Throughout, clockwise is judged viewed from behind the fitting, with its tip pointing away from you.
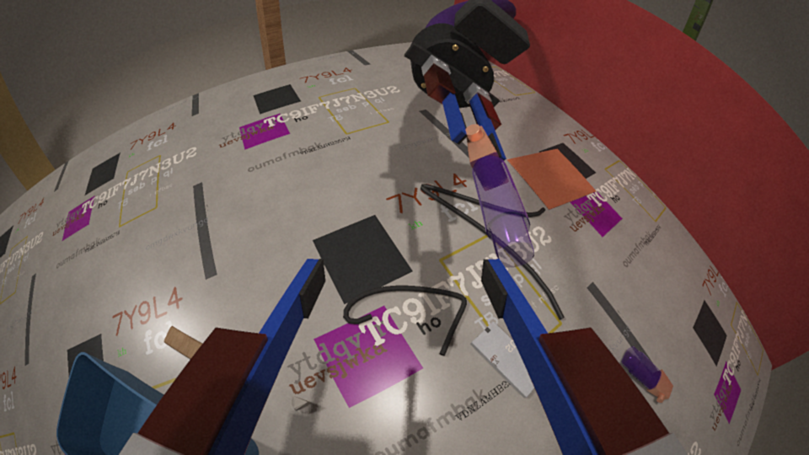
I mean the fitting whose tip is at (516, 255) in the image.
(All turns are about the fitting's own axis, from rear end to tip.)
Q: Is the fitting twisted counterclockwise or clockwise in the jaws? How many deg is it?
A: 26.6 deg counterclockwise
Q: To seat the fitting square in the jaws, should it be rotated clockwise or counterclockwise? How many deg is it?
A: 26.6 deg clockwise
